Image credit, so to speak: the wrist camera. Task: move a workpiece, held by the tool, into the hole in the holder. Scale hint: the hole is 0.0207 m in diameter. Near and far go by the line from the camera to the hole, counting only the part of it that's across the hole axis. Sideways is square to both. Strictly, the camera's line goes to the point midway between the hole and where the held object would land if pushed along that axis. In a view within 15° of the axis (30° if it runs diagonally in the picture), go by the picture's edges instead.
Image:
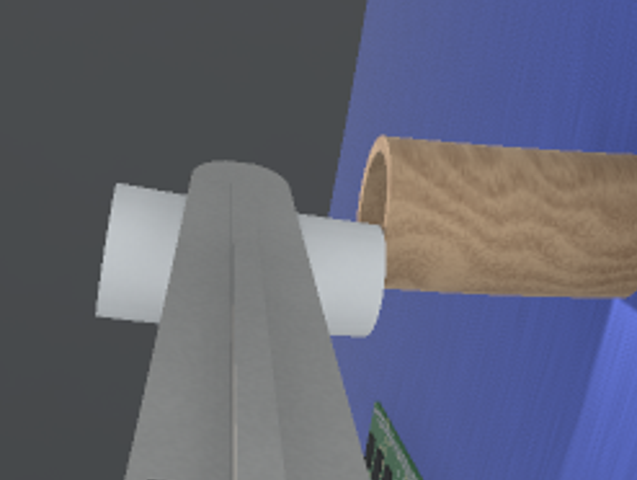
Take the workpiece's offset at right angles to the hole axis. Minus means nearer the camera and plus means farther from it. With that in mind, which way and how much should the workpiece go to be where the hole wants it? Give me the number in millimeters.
+10 mm
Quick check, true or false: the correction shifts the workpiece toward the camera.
False
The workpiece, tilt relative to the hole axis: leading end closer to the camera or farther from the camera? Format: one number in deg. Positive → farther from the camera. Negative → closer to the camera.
+1
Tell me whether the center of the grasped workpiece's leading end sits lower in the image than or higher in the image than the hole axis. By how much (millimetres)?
Lower, 11 mm
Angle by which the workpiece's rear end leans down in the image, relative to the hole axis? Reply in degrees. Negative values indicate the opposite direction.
0
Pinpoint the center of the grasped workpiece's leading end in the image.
(371, 280)
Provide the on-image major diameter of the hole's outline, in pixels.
121 px
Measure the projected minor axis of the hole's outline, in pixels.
25 px
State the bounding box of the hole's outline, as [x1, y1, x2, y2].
[358, 151, 386, 271]
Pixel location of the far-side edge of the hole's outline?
(360, 211)
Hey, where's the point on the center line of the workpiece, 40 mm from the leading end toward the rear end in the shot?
(111, 250)
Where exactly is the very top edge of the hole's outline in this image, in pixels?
(378, 151)
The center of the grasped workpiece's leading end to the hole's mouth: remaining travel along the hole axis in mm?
1 mm
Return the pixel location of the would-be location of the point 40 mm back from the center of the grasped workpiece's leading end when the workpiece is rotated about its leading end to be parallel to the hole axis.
(112, 248)
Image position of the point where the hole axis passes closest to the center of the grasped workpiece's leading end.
(367, 210)
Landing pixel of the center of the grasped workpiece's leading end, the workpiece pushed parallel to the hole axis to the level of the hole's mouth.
(376, 281)
